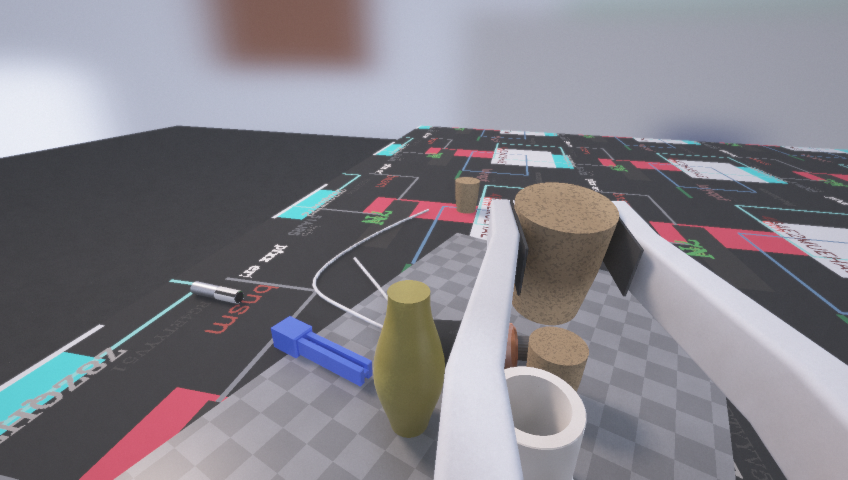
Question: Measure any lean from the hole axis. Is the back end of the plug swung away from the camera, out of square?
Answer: No
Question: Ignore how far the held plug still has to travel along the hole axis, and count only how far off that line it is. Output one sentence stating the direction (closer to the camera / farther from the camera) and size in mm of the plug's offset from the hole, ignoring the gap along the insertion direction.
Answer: The plug is 5.6 mm farther from the camera.
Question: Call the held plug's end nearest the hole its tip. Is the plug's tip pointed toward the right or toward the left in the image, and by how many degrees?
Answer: Toward the left, 3°
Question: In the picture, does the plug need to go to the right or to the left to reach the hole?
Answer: It needs to go to the right.
